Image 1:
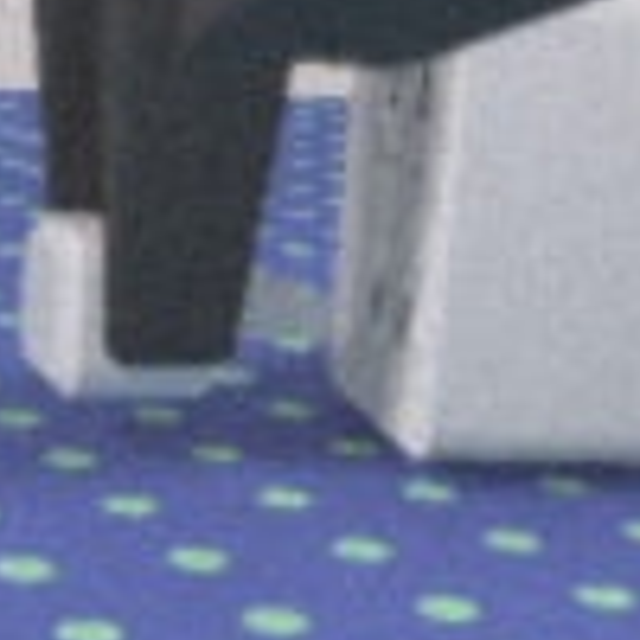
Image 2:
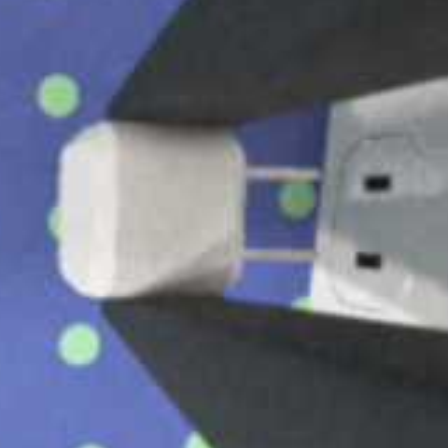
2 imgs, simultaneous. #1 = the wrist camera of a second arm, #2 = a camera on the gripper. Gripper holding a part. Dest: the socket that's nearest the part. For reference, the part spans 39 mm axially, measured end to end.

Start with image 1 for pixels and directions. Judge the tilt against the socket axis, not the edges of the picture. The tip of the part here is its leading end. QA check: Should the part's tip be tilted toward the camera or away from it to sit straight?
The tip should be tilted 4.5° toward the camera.
